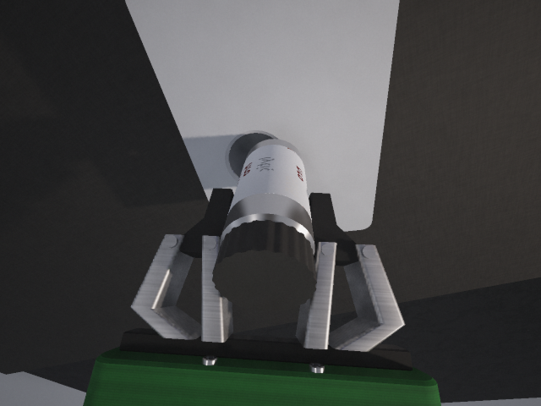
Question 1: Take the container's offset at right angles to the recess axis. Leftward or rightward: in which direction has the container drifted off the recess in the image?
Rightward
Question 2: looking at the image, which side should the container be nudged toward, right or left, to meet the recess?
left
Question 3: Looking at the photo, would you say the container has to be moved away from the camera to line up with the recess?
Yes
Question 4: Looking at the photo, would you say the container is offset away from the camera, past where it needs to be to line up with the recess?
No
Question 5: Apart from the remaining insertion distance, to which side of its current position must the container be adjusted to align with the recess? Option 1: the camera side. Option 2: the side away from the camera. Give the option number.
2
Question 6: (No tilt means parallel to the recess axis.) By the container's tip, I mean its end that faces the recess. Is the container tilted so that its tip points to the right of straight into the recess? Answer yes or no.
yes
